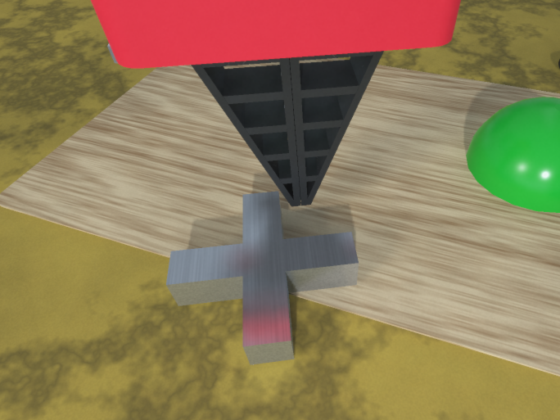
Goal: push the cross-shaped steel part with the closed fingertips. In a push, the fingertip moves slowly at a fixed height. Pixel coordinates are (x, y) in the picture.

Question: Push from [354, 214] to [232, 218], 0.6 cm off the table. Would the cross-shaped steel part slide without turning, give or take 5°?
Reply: No
